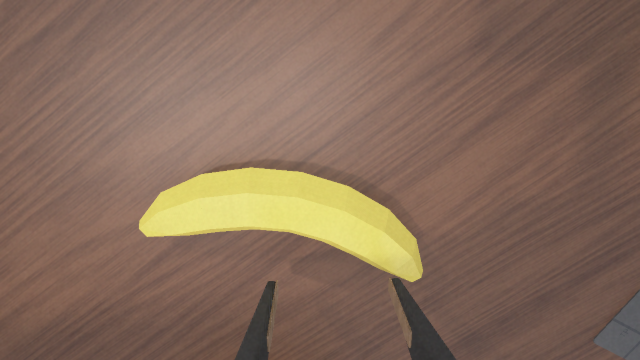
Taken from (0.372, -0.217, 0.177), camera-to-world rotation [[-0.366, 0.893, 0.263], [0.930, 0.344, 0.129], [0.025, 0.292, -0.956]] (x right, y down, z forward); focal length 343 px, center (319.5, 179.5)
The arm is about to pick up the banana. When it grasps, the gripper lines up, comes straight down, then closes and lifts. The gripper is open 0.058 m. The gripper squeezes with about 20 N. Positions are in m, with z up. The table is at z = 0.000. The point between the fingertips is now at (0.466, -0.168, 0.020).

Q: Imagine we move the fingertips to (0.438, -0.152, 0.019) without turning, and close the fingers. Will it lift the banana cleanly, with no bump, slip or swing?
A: No.

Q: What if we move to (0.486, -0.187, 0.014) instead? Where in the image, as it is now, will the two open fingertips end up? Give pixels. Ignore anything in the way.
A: (235, 298) and (340, 295)

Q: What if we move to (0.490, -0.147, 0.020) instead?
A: (300, 332) and (405, 329)
